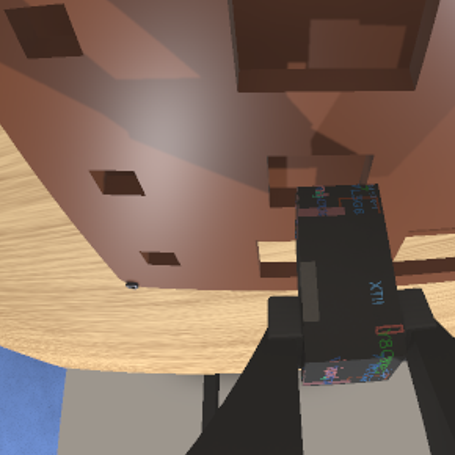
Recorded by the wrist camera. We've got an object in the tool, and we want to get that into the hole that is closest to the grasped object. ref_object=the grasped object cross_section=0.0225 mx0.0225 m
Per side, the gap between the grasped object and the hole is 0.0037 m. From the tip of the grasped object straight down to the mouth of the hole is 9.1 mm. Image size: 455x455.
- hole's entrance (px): (318, 183)
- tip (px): (334, 208)
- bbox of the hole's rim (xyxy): [266, 154, 374, 207]
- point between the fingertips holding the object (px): (345, 310)
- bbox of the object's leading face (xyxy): [295, 183, 378, 230]
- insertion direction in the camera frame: [0.00, -0.77, 0.63]
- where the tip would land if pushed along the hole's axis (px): (332, 182)
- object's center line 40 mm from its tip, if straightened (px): (343, 345)
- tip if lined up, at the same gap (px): (319, 210)
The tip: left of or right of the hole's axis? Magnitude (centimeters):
right, 0.43 cm
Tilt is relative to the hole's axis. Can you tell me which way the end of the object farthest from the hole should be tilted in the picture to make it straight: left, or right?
Left
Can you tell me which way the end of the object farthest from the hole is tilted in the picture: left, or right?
Right
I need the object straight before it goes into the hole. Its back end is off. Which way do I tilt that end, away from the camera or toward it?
Away from the camera.
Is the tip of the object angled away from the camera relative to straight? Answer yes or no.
yes
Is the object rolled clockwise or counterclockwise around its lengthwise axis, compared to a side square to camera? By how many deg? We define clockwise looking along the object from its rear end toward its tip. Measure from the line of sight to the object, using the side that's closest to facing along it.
clockwise, 8°
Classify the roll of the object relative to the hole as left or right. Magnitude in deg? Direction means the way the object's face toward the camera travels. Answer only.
0°
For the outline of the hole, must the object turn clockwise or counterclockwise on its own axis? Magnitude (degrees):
0°
